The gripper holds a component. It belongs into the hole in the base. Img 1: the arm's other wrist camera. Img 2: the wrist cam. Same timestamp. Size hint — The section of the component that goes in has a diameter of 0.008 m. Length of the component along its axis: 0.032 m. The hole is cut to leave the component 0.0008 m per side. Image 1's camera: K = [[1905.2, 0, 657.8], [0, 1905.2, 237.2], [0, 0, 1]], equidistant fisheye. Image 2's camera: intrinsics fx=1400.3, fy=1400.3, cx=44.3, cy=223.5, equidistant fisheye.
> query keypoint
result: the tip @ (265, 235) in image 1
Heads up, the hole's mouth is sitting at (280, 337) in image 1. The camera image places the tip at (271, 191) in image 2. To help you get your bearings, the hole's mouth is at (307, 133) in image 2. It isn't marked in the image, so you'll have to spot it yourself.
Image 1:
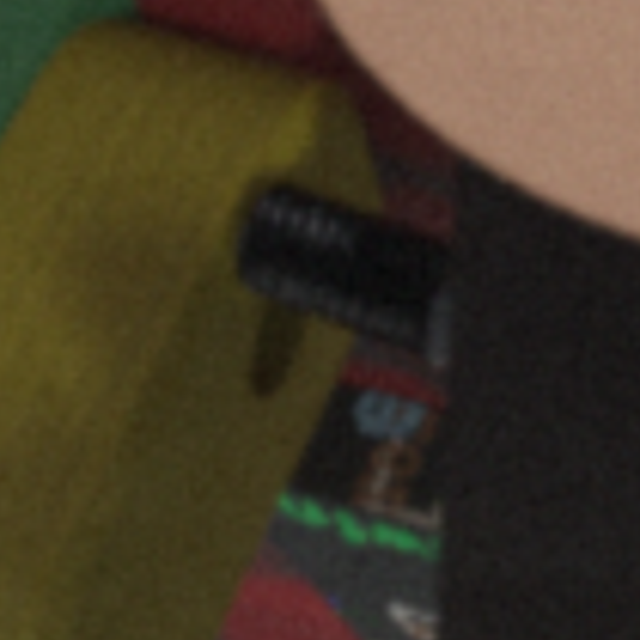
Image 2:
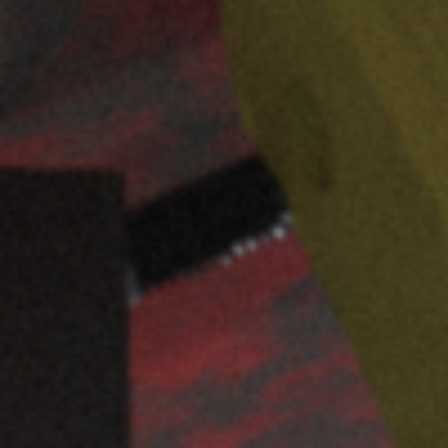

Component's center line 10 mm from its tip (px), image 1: (394, 283)
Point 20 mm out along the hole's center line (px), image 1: (540, 423)
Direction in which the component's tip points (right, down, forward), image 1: [-0.91, -0.31, 0.27]
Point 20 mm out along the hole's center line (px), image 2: (66, 209)
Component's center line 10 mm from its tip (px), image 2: (167, 238)
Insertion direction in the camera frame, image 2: [0.94, -0.30, 0.14]
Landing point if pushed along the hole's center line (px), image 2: (277, 189)
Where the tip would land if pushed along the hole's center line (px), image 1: (257, 233)
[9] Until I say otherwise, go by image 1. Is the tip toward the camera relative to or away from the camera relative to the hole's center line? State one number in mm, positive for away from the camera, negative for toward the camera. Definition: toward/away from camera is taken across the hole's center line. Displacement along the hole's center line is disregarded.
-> -11
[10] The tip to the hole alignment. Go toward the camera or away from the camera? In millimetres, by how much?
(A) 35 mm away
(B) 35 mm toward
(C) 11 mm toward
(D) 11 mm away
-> D
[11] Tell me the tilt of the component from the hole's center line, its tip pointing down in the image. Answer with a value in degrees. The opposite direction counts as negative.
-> -3
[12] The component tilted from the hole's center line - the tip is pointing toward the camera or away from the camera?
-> Away
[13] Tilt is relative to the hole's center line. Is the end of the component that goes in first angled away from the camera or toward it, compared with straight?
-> away
